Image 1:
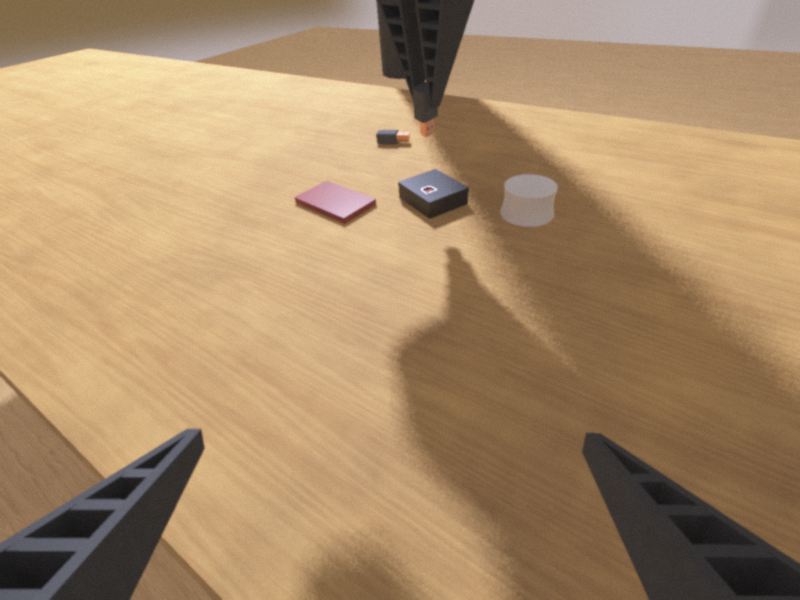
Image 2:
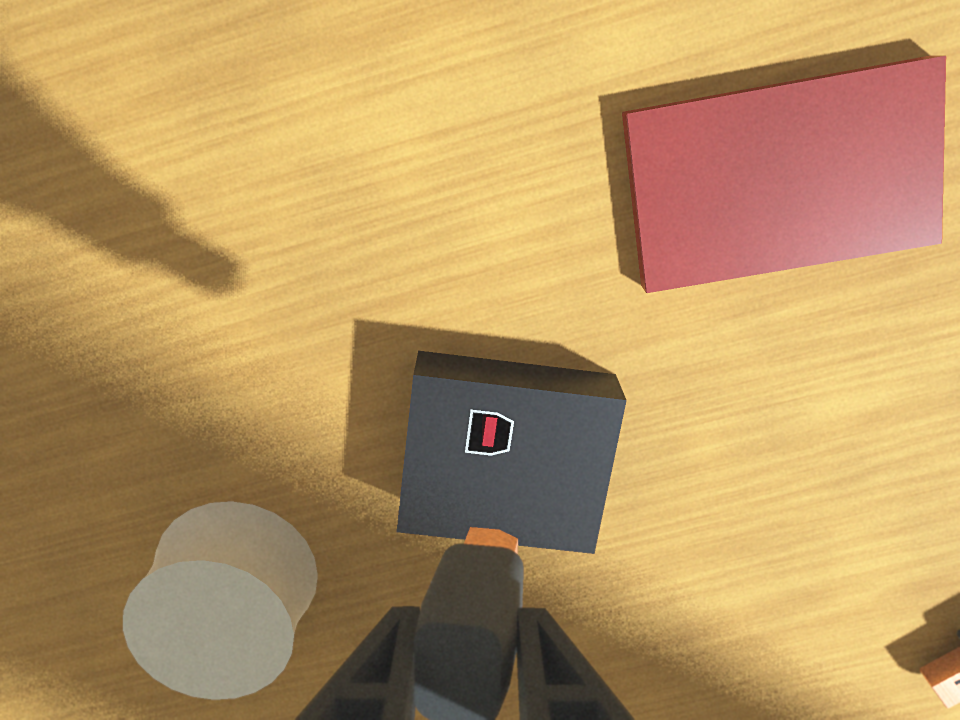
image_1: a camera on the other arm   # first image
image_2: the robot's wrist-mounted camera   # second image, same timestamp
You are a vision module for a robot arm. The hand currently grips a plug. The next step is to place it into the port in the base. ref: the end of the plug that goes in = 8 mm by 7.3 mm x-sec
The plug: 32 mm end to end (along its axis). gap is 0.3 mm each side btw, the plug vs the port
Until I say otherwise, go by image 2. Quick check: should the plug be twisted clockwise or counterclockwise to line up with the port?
clockwise
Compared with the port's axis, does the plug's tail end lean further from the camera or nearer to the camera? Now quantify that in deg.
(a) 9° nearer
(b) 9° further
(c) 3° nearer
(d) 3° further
a
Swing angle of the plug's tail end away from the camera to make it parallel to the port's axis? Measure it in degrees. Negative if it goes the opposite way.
9
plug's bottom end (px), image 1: [426, 133]
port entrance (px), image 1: [428, 189]
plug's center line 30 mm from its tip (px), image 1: [425, 89]
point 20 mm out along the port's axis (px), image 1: [427, 163]
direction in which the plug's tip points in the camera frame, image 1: [0.08, 0.60, 0.80]
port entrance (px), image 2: [489, 433]
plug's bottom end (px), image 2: [493, 552]
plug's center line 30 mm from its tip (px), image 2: [459, 665]
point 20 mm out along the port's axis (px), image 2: [491, 483]
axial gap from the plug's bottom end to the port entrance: 41.4 mm
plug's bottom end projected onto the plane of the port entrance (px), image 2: [490, 433]
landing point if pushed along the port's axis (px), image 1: [428, 189]
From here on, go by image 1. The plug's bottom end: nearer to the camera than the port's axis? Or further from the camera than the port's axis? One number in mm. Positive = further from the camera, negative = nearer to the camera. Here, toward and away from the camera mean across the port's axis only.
0.1
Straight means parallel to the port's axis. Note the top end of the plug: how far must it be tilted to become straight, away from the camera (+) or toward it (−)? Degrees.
12°
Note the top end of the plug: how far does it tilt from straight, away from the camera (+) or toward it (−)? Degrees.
-12°
